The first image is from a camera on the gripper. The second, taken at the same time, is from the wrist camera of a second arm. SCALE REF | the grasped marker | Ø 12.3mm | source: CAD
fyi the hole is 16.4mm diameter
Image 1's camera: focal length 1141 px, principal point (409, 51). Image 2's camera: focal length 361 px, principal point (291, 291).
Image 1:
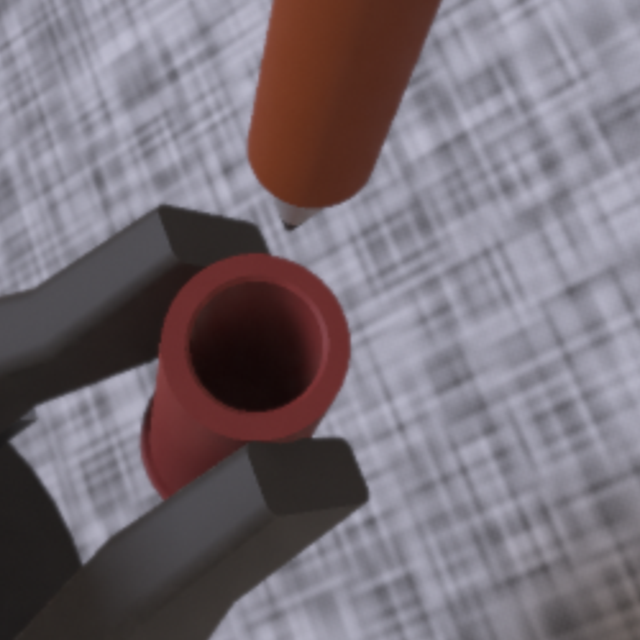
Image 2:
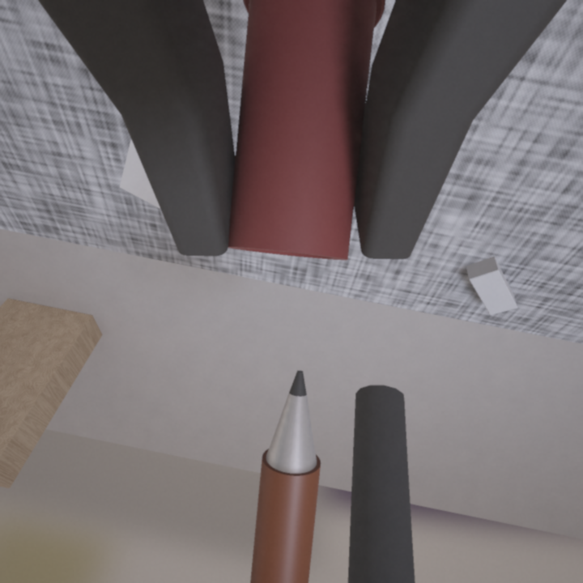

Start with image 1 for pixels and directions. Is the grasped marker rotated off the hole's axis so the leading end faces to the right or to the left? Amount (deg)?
Right, 1°
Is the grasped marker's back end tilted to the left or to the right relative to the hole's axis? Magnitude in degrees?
Left, 1°
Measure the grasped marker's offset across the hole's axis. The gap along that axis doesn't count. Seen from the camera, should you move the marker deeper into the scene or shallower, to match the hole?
Shallower
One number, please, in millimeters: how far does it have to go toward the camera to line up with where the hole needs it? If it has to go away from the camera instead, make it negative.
+6 mm
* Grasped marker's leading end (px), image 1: (289, 226)
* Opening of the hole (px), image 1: (257, 343)
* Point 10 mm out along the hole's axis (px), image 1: (267, 317)
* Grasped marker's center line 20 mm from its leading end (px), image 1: (313, 142)
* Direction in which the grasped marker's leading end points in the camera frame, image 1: [-0.20, 0.52, 0.83]
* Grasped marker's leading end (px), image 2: (300, 371)
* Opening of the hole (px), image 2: (287, 253)
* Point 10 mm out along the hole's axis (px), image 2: (282, 304)
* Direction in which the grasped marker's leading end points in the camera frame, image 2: [0.10, -0.99, -0.05]
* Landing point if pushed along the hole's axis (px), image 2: (312, 256)
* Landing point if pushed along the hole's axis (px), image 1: (265, 299)
